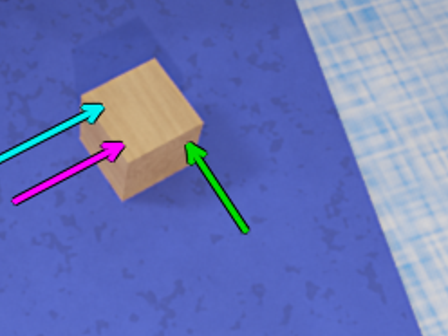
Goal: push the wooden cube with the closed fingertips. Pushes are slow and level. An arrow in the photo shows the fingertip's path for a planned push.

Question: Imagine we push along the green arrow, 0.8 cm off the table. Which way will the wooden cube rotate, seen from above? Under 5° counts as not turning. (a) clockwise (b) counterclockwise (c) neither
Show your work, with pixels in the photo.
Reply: The push goes from (245, 230) to (189, 146).
In the photo, it goes mostly up.
The center of mass is at (138, 131). Projected to the push's height, it's at (136, 140).
The push's line passes right of the center of mass.
Pushing up, right of the center of mass, turns it counterclockwise.
Answer: b
